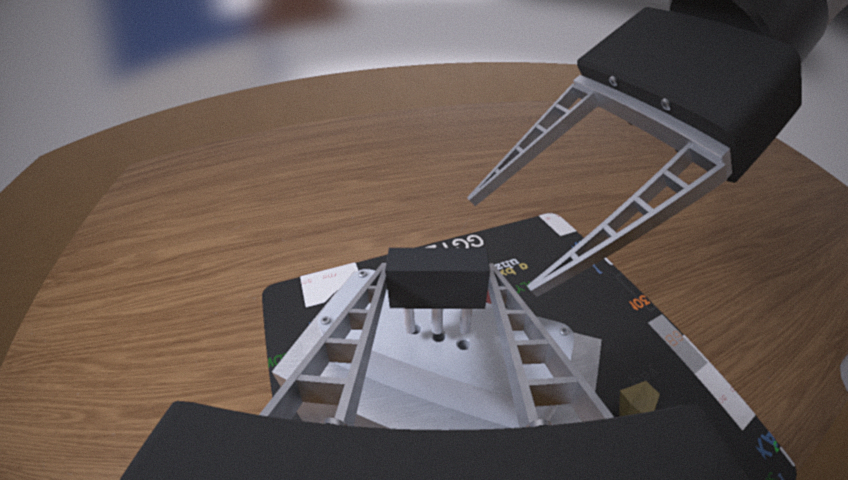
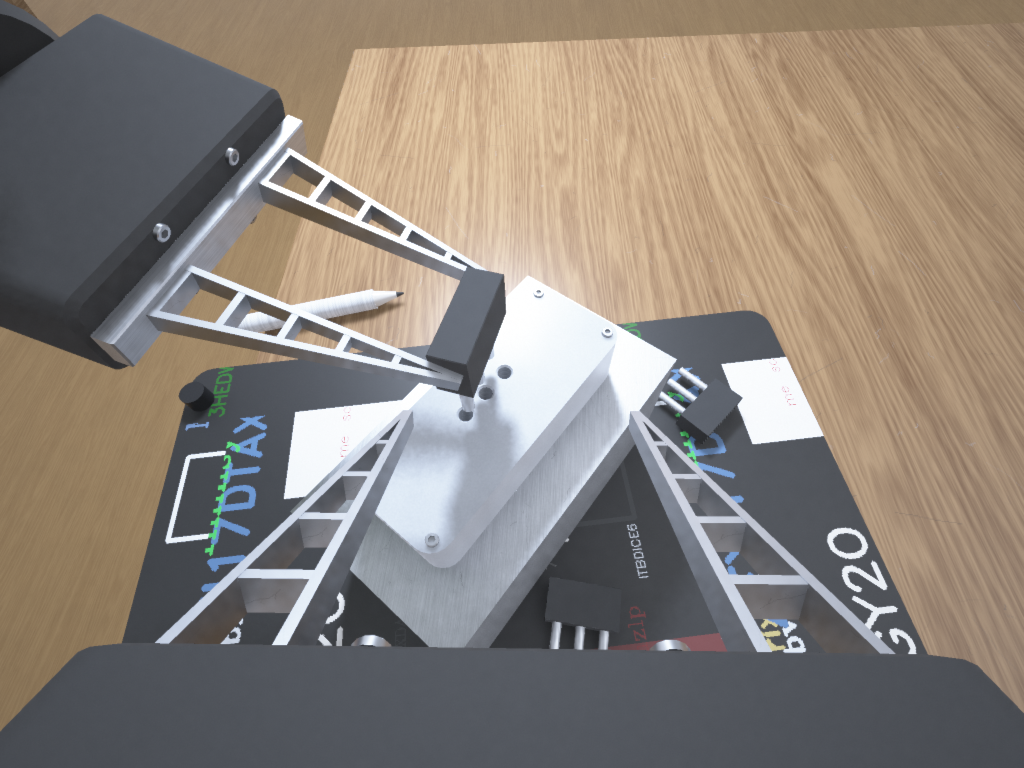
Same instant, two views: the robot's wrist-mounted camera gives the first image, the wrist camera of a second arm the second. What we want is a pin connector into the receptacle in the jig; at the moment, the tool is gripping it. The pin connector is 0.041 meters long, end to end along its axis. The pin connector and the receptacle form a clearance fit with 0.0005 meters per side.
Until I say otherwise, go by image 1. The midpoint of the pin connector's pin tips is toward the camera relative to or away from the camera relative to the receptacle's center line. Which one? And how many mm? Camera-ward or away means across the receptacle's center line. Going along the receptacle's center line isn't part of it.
2.3 mm toward
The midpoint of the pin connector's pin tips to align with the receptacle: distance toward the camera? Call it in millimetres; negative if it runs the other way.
-2.3
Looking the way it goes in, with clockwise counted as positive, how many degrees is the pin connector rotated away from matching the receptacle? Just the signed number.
-22
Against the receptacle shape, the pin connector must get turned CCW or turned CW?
CW
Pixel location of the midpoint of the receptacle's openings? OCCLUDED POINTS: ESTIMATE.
(439,336)
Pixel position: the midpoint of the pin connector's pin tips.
(437,329)
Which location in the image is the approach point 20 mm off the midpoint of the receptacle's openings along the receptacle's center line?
(439,307)
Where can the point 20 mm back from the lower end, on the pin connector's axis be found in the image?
(437,298)
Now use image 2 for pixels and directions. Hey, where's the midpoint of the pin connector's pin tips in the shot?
(479,379)
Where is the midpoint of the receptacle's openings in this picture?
(485,392)
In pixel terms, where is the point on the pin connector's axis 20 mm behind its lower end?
(473,350)
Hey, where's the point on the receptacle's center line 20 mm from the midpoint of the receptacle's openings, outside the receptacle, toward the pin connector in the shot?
(480,365)
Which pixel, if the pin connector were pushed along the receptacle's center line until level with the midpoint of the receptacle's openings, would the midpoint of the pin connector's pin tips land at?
(480,389)
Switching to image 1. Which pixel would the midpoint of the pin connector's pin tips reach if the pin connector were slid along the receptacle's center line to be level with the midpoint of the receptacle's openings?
(437,340)
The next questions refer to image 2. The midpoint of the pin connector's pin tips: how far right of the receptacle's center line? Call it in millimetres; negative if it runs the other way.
-1.6
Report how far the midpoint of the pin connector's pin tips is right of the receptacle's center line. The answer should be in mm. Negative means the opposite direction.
-1.6
